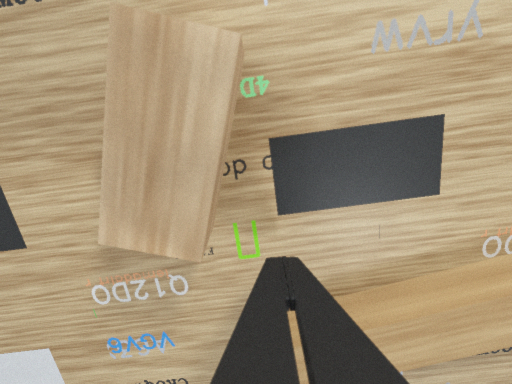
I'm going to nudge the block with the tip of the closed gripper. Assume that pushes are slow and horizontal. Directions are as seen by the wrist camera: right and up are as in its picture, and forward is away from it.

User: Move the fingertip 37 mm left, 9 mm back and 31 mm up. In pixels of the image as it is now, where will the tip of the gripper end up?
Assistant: (186, 187)

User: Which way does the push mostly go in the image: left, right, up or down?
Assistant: left

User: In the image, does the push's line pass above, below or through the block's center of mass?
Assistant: Below it

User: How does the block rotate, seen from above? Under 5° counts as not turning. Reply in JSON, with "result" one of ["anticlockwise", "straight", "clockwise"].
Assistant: {"result": "clockwise"}

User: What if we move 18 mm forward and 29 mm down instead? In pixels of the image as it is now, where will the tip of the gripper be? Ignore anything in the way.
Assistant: (278, 311)

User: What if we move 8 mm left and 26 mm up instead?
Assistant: (261, 199)
